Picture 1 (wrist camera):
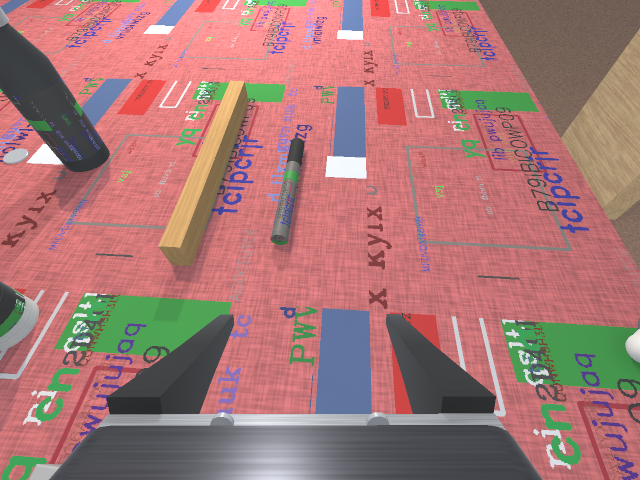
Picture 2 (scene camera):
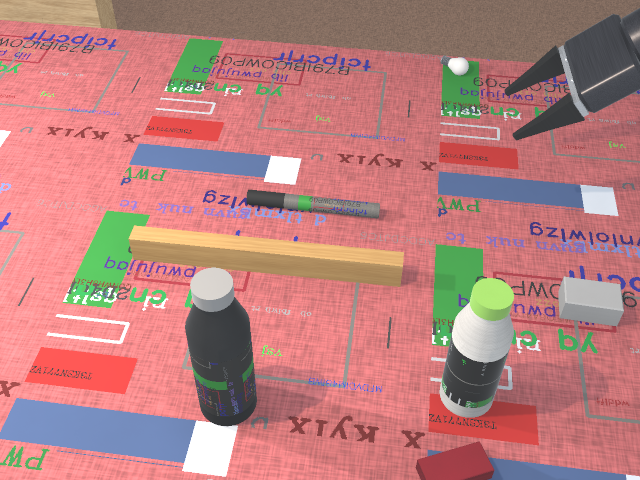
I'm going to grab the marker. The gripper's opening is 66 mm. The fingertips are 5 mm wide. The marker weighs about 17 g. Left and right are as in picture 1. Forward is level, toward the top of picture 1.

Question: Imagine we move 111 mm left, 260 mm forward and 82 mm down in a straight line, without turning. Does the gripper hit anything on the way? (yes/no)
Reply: no
